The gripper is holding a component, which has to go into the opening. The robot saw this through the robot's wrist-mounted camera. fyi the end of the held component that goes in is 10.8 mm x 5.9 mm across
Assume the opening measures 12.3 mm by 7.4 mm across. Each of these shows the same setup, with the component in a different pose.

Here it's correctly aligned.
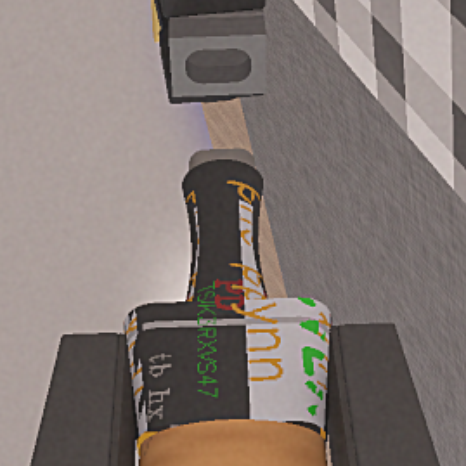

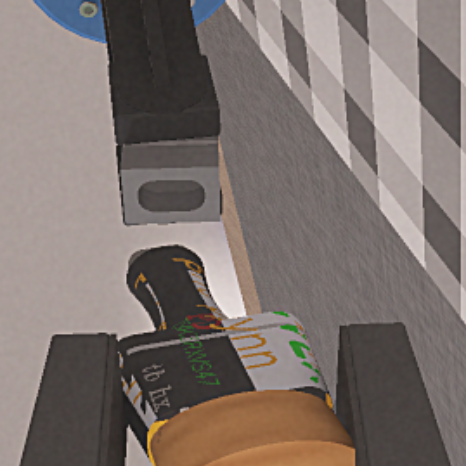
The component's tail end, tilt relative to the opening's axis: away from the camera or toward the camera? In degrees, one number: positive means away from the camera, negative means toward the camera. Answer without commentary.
-22
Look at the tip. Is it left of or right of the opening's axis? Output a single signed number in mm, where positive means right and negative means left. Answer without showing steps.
-1.8
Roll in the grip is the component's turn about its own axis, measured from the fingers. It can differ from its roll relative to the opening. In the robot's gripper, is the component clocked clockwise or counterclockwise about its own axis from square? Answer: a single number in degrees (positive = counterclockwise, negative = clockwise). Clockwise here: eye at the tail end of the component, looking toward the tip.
+2

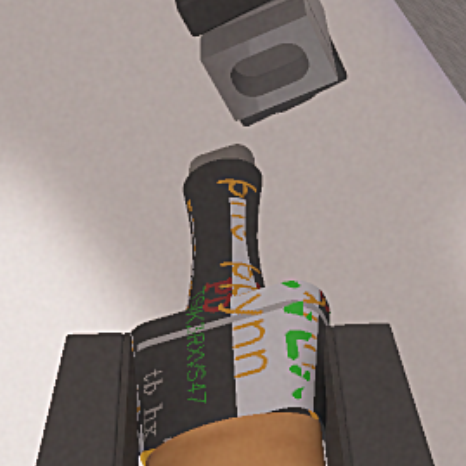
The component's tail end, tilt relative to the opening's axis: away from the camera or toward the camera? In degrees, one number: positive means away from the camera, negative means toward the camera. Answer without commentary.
0
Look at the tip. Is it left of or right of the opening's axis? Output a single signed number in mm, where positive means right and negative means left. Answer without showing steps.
-8.6
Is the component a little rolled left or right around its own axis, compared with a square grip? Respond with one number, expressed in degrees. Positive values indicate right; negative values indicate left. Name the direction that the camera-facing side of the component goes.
-19

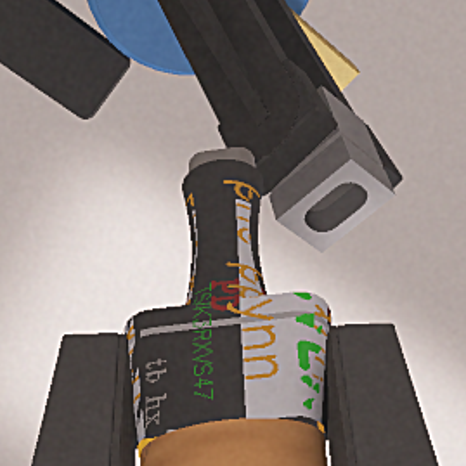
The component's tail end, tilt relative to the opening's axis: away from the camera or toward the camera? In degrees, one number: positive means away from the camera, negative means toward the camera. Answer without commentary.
-3
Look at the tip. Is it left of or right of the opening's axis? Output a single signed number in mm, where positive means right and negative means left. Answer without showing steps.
-16.3
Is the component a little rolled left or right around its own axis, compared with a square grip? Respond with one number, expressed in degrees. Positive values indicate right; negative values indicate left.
-7

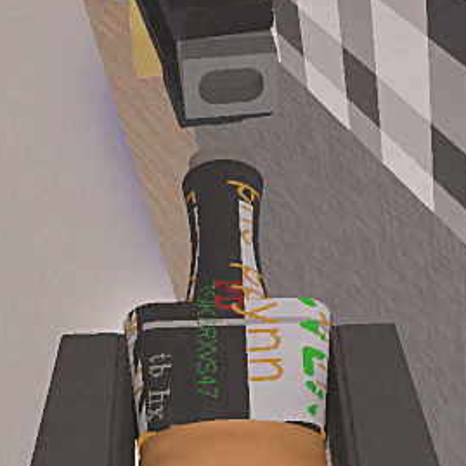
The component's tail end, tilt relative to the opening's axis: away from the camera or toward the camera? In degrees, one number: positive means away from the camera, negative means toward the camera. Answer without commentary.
+2
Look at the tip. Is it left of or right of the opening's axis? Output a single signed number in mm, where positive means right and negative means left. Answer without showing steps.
-4.3
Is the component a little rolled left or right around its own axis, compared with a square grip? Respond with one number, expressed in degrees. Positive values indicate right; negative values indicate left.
0

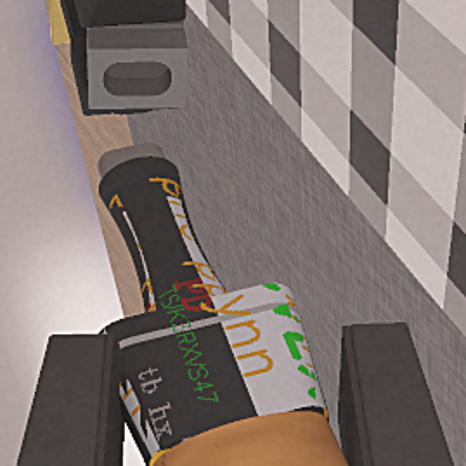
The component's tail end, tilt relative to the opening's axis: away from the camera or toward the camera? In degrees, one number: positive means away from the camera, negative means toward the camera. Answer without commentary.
+2
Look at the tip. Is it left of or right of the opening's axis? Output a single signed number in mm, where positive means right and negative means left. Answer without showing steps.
-2.5
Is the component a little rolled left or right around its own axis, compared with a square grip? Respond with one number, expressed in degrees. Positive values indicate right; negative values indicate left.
0
